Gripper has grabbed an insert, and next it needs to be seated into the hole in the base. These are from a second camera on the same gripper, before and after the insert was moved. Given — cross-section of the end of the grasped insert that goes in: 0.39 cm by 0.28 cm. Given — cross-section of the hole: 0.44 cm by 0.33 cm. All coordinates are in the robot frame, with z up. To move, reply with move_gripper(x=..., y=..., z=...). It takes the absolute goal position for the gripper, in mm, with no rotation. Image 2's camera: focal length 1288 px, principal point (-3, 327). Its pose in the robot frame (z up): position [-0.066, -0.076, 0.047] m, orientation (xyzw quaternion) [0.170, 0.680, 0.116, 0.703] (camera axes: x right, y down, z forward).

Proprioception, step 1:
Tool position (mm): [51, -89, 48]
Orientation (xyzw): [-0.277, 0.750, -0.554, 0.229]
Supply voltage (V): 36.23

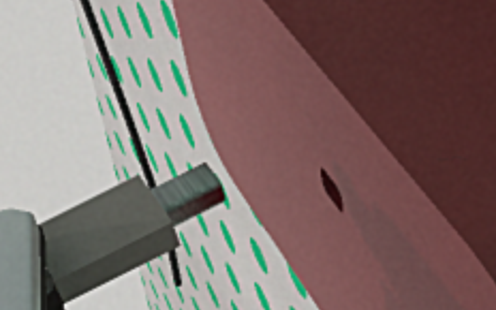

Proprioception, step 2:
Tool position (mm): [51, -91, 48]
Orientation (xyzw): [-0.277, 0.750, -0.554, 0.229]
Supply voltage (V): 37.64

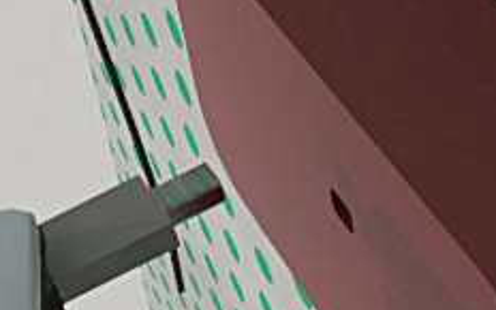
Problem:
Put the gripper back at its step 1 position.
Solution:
move_gripper(x=51, y=-89, z=48)
